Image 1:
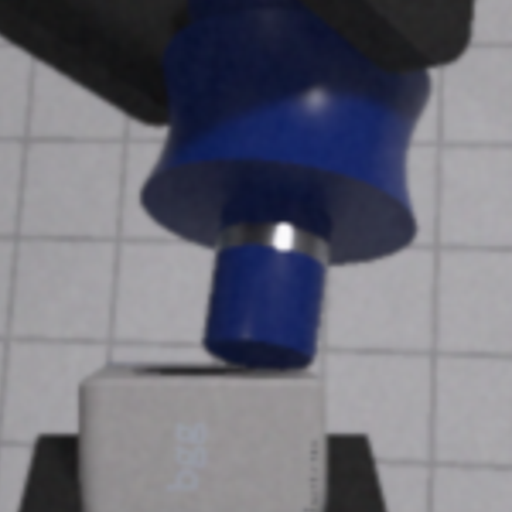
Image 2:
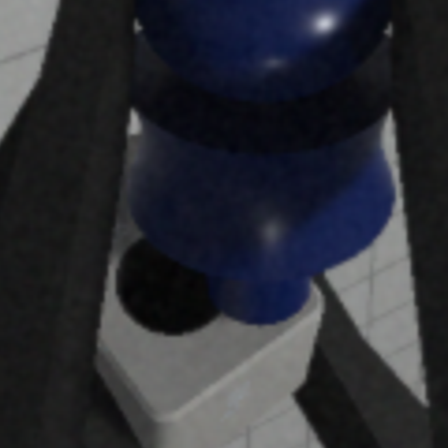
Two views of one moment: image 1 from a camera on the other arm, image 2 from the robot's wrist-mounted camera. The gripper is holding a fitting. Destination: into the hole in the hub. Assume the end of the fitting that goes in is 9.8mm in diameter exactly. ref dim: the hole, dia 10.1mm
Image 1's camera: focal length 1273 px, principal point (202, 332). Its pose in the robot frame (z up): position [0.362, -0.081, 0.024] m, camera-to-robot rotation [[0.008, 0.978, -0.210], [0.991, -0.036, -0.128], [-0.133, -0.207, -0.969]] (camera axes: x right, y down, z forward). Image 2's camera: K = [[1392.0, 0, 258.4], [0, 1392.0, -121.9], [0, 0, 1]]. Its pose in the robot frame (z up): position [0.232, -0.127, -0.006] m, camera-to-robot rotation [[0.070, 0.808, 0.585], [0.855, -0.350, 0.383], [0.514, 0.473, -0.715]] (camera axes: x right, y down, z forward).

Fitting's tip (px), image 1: (258, 355)
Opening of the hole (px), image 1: (193, 371)
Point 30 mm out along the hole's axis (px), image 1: (193, 35)
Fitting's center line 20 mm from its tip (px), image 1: (287, 140)
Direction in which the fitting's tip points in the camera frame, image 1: [-0.14, 0.95, -0.27]
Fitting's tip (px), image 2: (259, 289)
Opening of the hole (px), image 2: (173, 280)
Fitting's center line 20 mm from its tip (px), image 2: (261, 119)
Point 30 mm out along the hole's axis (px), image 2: (188, 101)
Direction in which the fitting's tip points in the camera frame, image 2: [-0.01, 0.89, 0.46]
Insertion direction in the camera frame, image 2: [-0.08, 0.69, 0.72]
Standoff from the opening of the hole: 2 mm
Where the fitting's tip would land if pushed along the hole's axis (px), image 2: (258, 297)
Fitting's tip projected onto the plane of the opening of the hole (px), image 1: (258, 375)
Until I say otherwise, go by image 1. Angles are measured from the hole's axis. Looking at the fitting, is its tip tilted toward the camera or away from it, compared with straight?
toward
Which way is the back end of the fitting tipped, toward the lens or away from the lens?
Away from the lens
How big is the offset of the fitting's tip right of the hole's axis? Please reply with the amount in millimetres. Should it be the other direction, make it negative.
6
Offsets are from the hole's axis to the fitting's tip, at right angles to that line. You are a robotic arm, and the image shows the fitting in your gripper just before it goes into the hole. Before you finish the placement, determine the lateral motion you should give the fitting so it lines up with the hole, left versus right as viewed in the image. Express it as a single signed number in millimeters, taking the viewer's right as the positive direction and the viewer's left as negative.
-6 mm
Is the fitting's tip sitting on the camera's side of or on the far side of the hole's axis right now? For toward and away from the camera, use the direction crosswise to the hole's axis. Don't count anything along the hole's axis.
Camera's side
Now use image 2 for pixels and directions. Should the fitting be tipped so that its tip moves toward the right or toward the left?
Its tip should move toward the left.
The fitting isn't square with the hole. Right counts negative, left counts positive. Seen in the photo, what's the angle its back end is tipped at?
5.8°
